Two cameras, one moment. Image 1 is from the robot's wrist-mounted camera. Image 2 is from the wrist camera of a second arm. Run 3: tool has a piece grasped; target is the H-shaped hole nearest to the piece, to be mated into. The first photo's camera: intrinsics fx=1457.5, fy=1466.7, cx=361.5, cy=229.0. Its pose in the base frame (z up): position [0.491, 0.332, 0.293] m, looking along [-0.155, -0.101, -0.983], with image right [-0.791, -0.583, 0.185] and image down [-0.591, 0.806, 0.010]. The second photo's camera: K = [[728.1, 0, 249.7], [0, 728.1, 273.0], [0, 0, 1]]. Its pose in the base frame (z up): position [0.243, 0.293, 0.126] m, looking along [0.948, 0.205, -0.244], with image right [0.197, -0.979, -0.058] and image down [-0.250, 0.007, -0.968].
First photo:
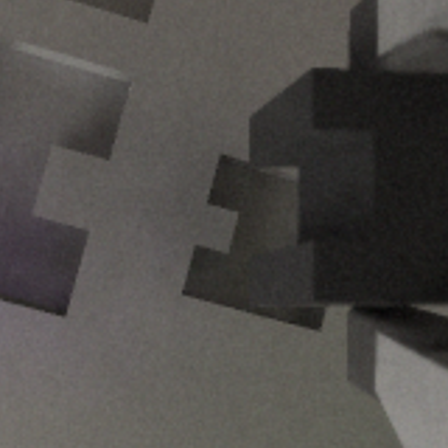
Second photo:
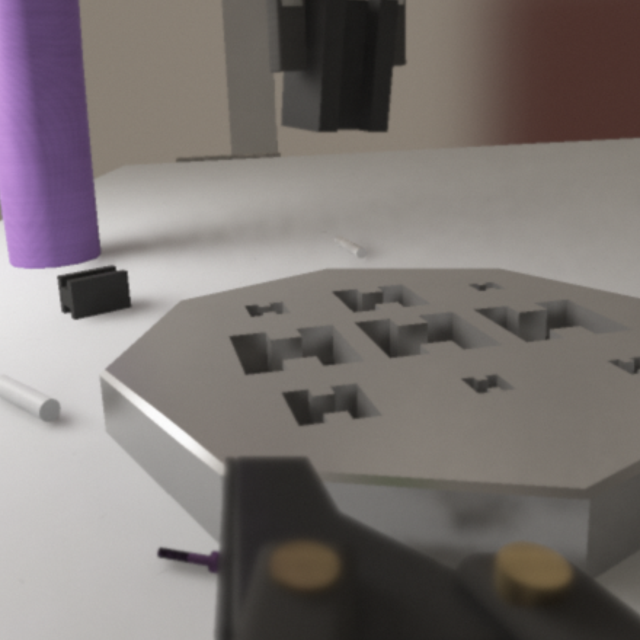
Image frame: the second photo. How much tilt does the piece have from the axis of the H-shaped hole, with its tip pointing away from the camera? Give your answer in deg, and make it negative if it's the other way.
+1
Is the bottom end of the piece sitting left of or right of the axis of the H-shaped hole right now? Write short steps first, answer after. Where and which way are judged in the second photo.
Tip at (333, 128), H-shaped hole at (329, 403)
Gap along the axis ≈ 87.2 mm
Pushed straight in, it lands at (341, 397)
Its miss has a component of 11.7 px right
Scale that way ≈ 3.08 px/mm
Offset = 11.7 / 3.08 = 3.8 mm
So: Right
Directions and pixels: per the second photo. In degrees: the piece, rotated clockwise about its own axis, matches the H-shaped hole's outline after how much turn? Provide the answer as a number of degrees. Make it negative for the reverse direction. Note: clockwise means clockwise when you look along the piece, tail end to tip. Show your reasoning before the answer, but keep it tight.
Across its tip, its midline runs from (298, 128) to (365, 128)
Matched to the H-shaped hole, that would run from (295, 128) to (370, 129)
So it's rolled about 15° counterclockwise
So: +15
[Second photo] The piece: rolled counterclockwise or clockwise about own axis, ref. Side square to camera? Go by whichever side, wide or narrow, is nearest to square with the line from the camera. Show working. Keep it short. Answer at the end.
Across its tip, its midline runs from (298, 128) to (365, 128)
Square to the camera, that would run from (294, 127) to (372, 130)
So it's rolled about 31° counterclockwise
So: Counterclockwise
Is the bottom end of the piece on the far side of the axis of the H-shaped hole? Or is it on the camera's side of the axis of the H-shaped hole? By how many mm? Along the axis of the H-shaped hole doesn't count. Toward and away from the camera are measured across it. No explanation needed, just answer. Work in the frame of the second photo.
4.5 mm to the far side
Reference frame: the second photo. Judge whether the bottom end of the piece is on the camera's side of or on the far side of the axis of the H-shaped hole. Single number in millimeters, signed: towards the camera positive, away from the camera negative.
-4.5
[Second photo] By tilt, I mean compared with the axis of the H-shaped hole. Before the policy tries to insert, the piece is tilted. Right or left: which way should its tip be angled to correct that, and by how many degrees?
Right, 5 degrees
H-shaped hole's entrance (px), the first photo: (270, 243)
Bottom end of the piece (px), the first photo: (341, 212)
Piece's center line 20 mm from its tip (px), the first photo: (382, 199)
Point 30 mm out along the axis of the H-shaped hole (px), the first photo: (293, 247)
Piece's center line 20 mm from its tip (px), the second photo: (337, 59)
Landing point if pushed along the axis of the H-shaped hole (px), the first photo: (260, 213)
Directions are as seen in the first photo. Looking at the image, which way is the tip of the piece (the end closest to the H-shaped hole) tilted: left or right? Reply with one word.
left
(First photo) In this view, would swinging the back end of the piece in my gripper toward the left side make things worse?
No
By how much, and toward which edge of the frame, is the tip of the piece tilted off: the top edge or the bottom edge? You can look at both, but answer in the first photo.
4° toward the bottom edge
